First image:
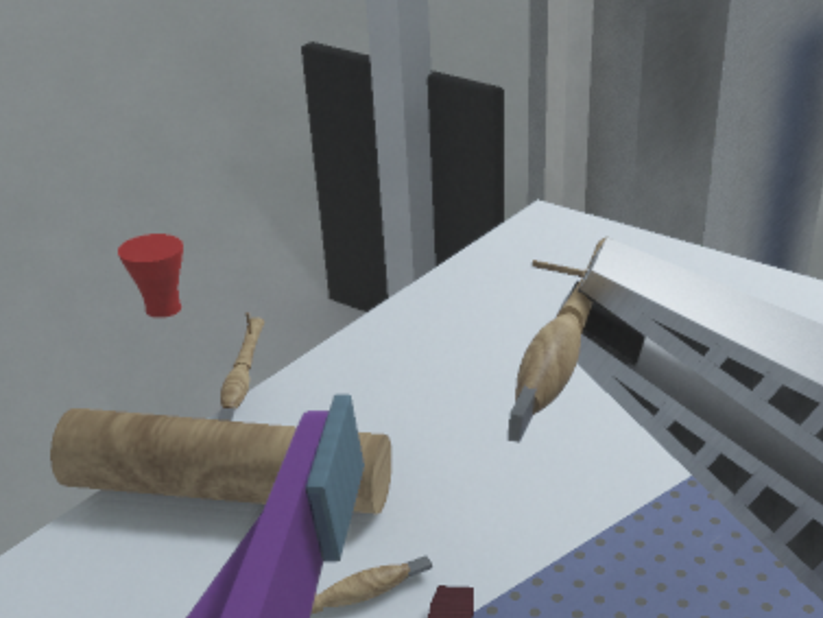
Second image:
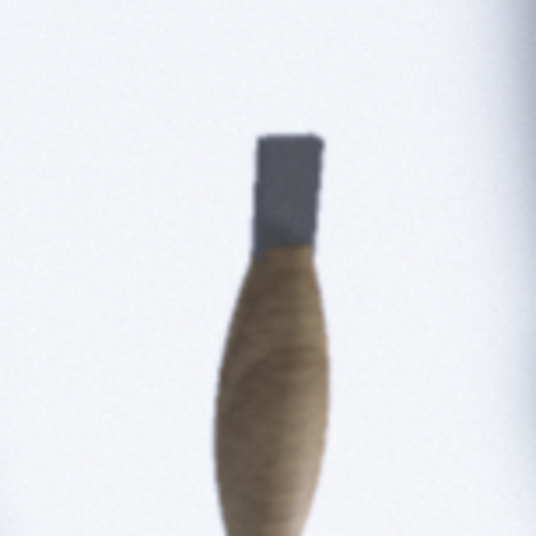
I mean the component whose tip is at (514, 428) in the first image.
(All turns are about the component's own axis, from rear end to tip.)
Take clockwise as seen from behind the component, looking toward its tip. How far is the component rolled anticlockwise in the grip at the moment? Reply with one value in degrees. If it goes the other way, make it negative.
-24
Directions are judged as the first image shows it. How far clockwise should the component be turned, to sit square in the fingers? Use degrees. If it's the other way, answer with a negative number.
24
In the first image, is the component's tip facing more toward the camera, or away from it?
Toward
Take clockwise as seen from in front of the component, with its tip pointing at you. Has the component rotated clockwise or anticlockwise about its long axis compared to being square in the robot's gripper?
Anticlockwise
